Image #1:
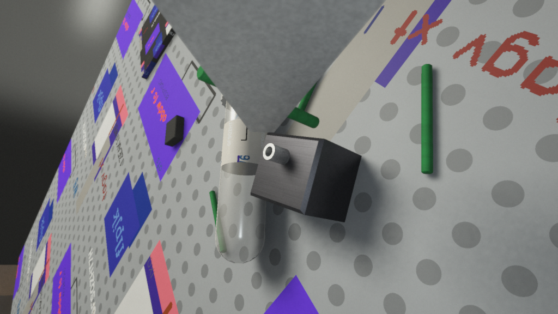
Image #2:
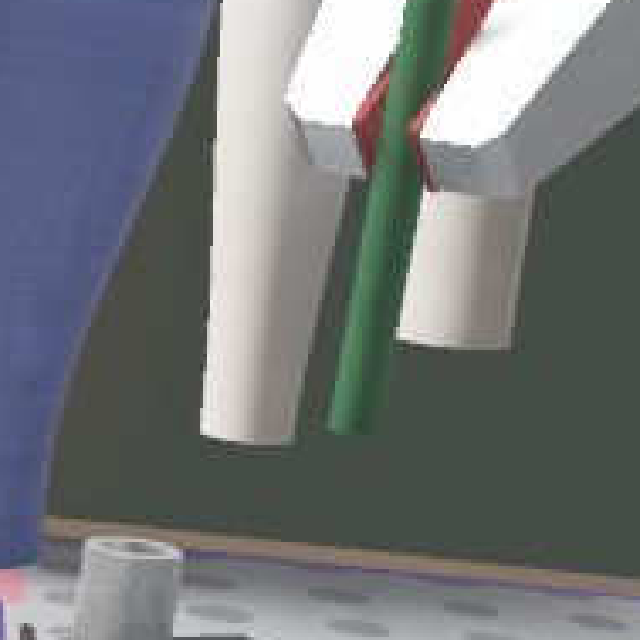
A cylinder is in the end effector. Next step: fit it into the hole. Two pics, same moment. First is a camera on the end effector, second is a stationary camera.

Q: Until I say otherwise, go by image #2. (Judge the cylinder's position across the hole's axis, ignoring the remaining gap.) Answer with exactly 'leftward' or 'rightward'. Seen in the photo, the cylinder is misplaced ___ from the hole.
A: rightward

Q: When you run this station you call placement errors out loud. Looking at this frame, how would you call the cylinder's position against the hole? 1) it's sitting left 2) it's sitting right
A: 2

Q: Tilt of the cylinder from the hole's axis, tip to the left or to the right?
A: left

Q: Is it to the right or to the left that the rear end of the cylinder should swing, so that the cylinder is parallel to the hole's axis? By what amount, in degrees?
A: left, 2°

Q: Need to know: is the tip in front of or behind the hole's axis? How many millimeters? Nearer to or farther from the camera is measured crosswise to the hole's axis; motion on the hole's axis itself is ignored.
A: behind, 28 mm

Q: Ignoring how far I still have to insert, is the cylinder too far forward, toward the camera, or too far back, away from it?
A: It's too far back.
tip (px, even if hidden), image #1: (315, 122)
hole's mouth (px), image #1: (268, 151)
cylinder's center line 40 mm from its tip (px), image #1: (227, 83)
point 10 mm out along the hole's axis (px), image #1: (251, 145)
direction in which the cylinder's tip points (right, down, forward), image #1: [0.70, 0.21, 0.68]
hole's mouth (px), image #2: (134, 548)
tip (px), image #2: (352, 437)
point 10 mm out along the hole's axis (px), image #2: (151, 420)
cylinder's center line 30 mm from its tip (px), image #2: (413, 97)
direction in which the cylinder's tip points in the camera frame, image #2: [-0.18, 0.98, 0.12]
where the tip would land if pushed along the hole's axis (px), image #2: (342, 511)
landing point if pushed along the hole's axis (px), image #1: (326, 128)

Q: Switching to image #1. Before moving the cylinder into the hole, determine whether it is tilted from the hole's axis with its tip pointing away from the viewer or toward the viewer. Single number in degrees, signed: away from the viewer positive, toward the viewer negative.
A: 2

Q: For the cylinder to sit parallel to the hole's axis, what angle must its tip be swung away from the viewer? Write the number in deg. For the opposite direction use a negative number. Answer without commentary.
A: -2
